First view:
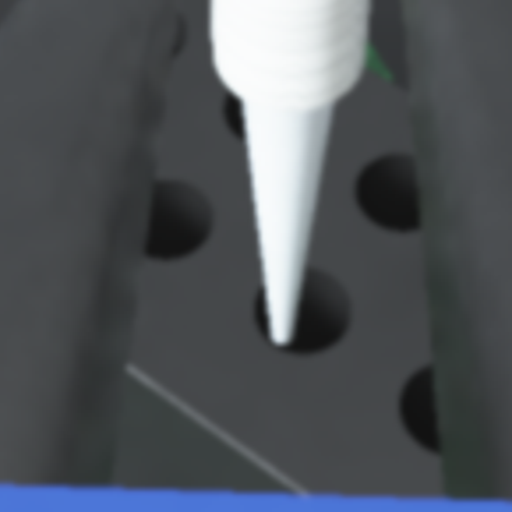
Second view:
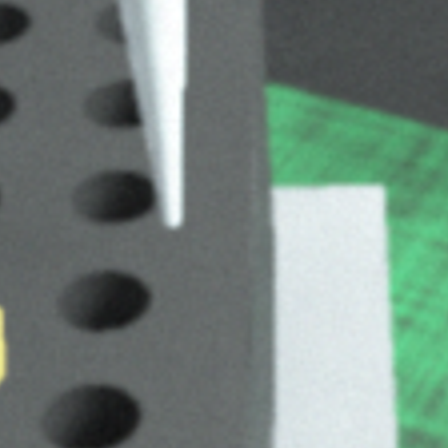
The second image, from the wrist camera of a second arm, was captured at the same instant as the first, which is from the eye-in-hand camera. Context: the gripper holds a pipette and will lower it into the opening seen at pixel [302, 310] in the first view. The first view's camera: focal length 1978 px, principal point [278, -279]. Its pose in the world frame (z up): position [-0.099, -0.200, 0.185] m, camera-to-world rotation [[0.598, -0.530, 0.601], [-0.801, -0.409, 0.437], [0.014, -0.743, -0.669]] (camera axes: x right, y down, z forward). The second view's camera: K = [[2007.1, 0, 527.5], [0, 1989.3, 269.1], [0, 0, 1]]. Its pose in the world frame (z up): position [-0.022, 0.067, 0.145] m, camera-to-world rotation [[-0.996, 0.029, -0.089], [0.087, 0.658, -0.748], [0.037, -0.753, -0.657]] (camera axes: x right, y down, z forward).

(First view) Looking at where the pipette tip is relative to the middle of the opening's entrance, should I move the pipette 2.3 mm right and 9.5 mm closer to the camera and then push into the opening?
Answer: Not yet. That move goes the wrong way. Move the pipette 2.3 mm right and 9.5 mm farther from the camera. Then slide it straight in.
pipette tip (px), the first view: [282, 335]
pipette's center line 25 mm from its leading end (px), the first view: [285, 210]
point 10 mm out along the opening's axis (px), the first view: [304, 263]
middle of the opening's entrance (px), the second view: [104, 300]
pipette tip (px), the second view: [171, 221]
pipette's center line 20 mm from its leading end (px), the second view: [159, 93]
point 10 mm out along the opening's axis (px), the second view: [95, 241]
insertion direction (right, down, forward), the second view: [-0.04, 0.75, 0.66]
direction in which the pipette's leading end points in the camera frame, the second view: [-0.04, 0.76, 0.65]
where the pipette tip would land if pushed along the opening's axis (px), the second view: [177, 280]
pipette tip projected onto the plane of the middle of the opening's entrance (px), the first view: [280, 381]
